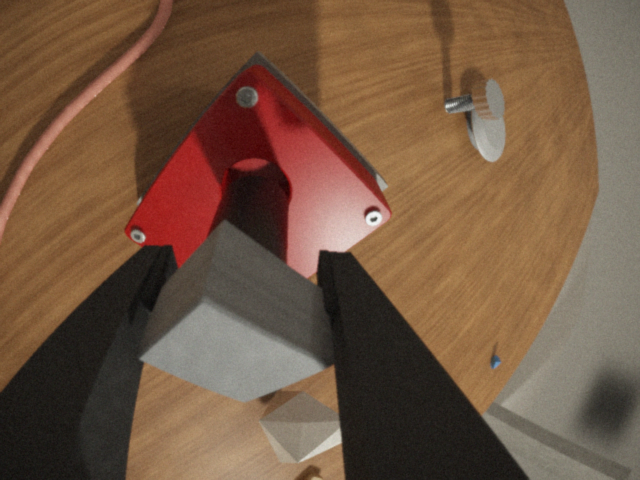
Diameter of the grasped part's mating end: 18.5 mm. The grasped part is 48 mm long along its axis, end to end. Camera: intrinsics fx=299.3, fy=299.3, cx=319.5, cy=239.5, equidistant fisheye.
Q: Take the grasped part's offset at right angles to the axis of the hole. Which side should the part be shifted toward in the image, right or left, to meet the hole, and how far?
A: Left, 1 mm
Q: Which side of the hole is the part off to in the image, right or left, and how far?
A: Right, 1 mm
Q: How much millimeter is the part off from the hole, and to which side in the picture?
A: 1 mm to the right
